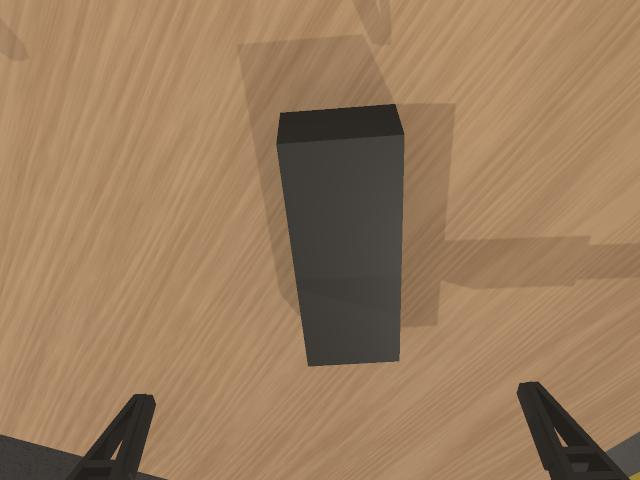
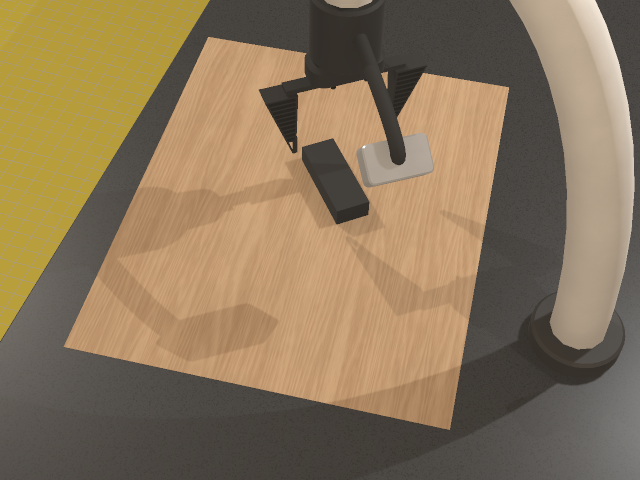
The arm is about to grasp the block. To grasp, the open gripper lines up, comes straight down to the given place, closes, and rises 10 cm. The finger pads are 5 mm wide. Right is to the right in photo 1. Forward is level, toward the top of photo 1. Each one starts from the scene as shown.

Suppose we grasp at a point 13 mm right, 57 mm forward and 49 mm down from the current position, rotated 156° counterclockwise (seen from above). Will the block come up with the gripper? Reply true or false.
false

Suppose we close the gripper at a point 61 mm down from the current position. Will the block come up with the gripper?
Yes.

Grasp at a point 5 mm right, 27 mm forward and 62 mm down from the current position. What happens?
It's held firmly, and lifts cleanly.

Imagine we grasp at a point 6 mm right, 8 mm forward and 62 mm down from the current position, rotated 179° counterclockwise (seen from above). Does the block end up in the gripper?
Yes.

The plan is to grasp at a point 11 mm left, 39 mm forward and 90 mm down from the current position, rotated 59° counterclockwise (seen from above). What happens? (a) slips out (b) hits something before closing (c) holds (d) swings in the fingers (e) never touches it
b

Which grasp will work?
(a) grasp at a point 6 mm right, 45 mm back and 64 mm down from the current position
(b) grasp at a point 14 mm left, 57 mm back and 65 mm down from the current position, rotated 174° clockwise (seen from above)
(a)
